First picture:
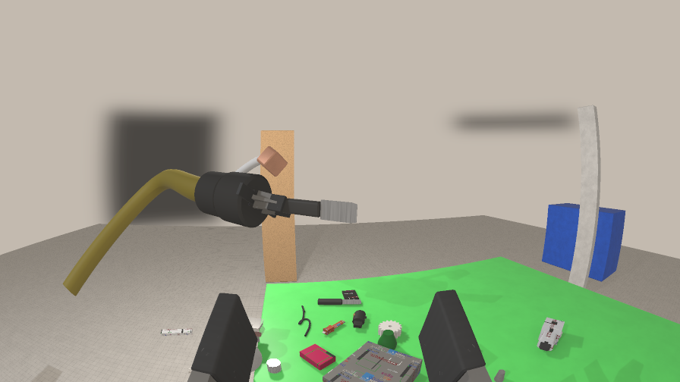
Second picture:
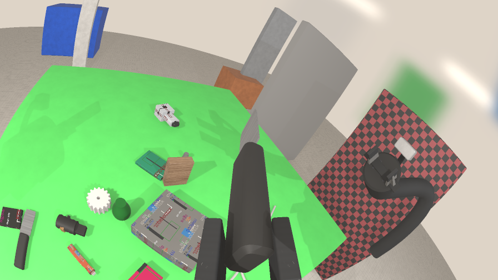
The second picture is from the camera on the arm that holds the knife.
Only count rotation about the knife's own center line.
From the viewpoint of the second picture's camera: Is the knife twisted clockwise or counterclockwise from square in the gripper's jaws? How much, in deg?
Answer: Clockwise, 27 deg
